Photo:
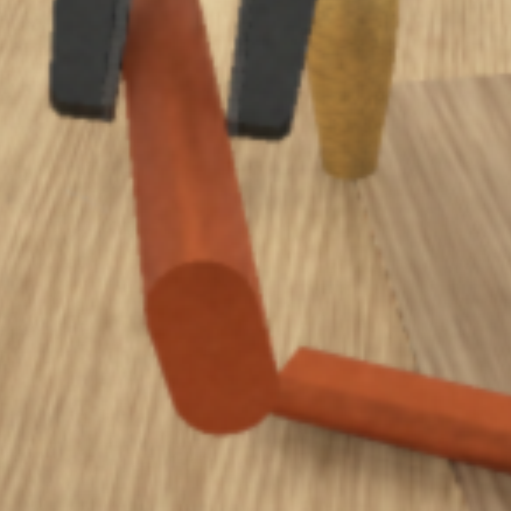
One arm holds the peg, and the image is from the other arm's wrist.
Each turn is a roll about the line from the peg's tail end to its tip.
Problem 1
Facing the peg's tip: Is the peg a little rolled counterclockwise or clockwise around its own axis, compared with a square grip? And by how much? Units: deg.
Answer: Counterclockwise, 21°
